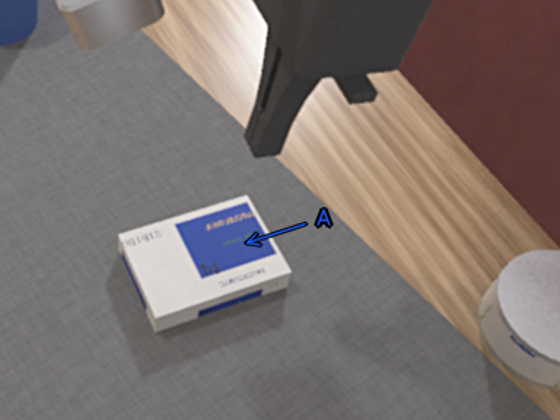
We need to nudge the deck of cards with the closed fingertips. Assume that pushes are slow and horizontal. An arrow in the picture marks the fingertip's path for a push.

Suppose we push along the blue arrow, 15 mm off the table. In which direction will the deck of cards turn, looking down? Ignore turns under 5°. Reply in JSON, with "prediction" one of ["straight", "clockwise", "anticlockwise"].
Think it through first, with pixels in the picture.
The push goes from (305, 223) to (247, 242).
In the picture, it goes mostly left.
The center of mass is at (202, 260). Projected to the push's height, it's at (203, 256).
The push's line passes through the center of mass.
Pushing left, through the center of mass, slides it with almost no turn.
Answer: {"prediction": "straight"}
